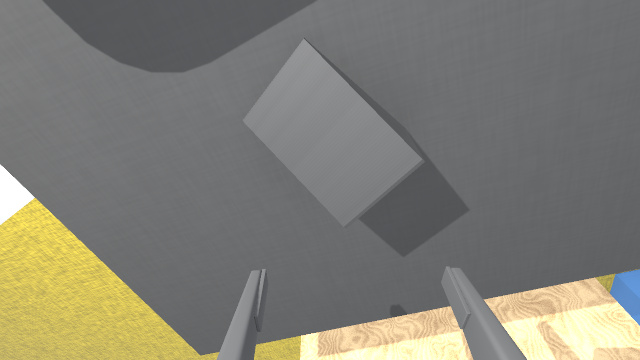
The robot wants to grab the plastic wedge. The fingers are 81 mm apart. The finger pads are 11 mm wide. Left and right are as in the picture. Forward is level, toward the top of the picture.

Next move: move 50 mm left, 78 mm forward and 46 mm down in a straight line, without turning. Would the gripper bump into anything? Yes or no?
No
